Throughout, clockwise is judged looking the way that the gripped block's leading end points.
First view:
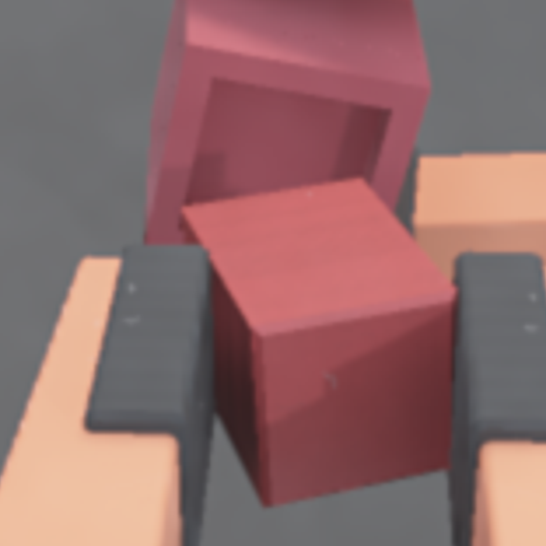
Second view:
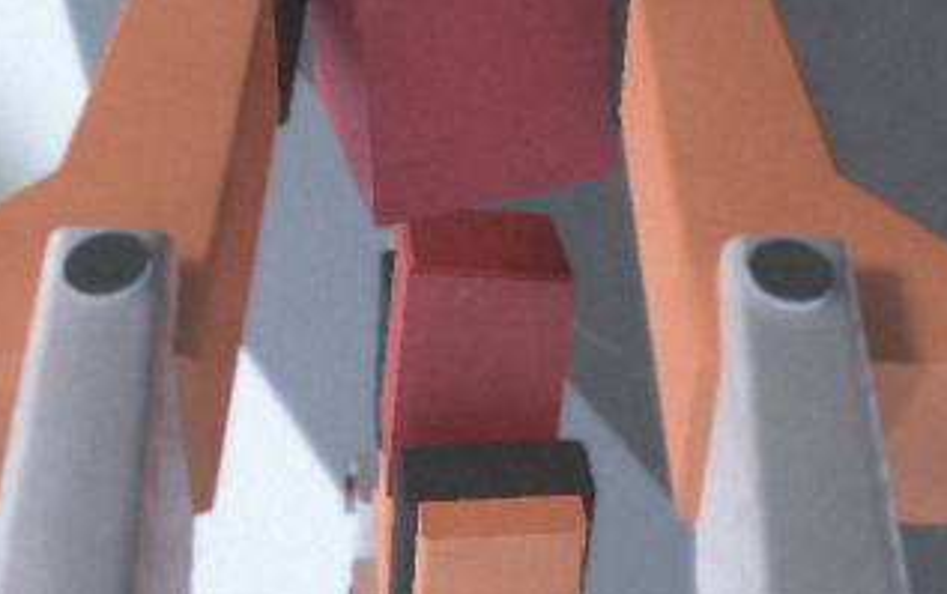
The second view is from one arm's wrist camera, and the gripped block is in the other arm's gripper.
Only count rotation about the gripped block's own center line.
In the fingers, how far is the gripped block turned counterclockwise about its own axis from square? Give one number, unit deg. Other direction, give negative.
+3
